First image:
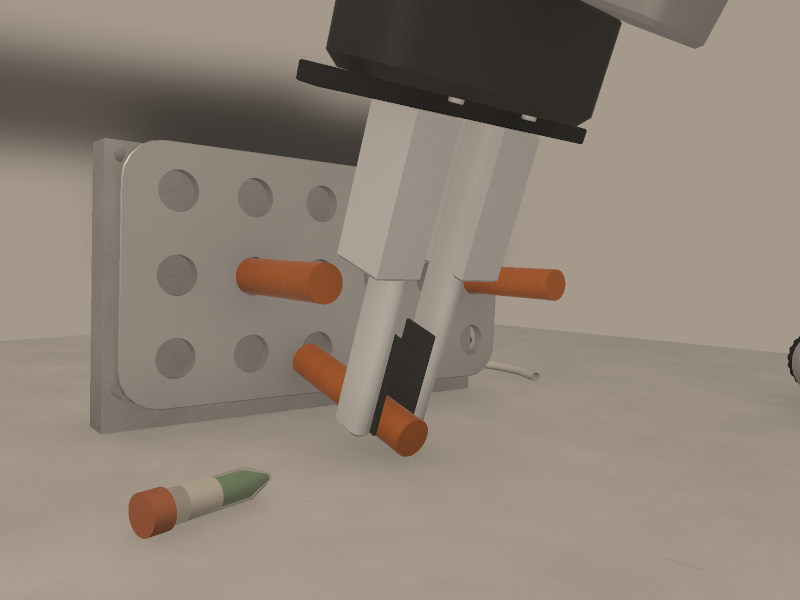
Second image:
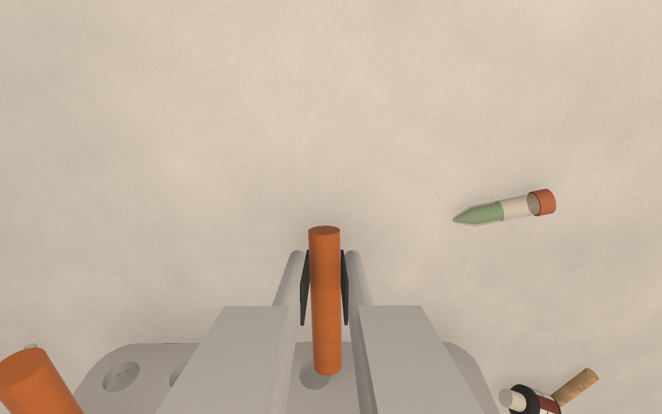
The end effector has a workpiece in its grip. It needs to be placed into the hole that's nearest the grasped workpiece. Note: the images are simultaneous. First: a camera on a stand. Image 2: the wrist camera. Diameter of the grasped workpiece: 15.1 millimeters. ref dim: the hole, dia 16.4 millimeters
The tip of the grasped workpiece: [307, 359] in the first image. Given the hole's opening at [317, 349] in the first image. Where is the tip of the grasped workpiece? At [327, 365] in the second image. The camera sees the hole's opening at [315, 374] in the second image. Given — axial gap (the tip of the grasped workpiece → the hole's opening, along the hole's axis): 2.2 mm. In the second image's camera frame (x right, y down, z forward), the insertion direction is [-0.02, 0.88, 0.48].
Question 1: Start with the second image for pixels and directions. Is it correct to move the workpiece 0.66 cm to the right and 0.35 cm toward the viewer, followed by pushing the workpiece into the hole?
No. That move goes the wrong way. Swing the workpiece's rear end 16° toward the viewer, pivoting on its tip. Move the workpiece 0.66 cm to the left and 0.35 cm toward the viewer. Then slide it straight in.
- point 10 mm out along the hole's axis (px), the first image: [329, 352]
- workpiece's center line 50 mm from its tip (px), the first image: [373, 409]
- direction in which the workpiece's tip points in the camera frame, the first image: [-0.62, -0.34, 0.71]
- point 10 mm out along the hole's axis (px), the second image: [314, 361]
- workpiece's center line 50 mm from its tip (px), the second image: [325, 277]
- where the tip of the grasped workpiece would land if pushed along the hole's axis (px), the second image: [327, 367]
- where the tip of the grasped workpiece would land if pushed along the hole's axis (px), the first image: [304, 358]

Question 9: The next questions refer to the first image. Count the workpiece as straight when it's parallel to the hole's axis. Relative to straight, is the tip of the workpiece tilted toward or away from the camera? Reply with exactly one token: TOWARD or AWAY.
TOWARD

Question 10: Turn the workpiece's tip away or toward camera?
away

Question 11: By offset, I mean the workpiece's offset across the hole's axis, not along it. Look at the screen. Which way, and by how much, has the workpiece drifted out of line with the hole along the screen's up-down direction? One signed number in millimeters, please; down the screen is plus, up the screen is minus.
+5.3 mm

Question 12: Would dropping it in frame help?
No
